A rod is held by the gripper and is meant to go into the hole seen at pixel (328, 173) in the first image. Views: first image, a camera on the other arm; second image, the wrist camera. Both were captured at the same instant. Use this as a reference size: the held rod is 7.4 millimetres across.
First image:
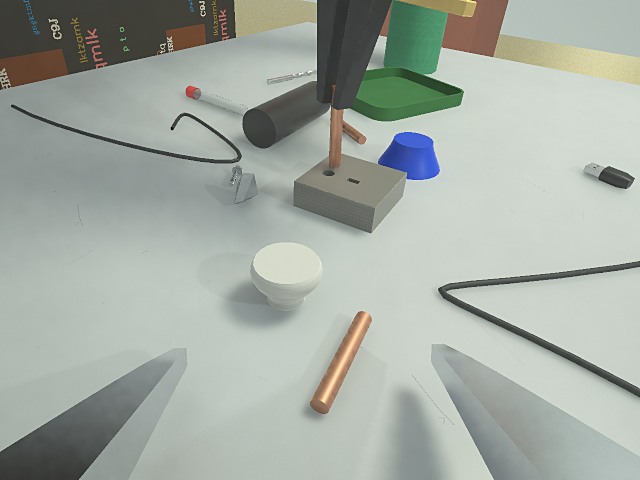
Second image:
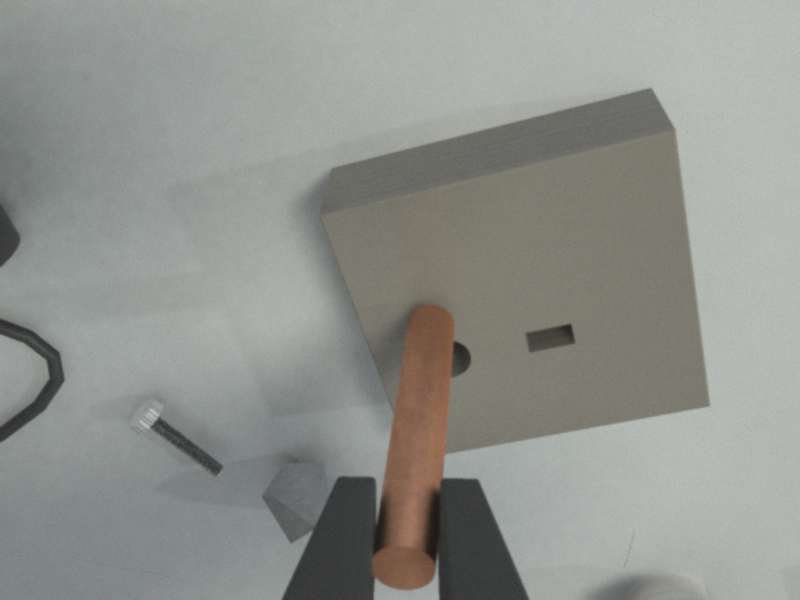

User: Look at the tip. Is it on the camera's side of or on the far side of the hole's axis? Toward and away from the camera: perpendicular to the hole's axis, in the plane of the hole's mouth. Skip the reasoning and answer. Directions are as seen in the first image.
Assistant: Far side

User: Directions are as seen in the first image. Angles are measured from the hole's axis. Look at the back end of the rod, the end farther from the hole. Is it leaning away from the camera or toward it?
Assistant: Away

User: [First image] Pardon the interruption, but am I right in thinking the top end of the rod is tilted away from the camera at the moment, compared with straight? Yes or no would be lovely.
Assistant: Yes

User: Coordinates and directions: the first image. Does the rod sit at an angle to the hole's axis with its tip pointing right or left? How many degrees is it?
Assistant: Right, 2 degrees

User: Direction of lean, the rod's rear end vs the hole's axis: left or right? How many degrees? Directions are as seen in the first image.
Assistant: Left, 2 degrees
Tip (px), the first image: [334, 165]
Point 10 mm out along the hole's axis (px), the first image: [329, 158]
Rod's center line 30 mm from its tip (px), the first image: [336, 118]
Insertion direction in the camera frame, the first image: [-0.07, 0.81, 0.59]
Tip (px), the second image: [431, 324]
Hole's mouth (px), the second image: [447, 359]
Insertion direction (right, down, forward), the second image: [0.04, -0.54, 0.84]
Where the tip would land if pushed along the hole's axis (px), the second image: [431, 318]
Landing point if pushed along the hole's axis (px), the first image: [334, 167]
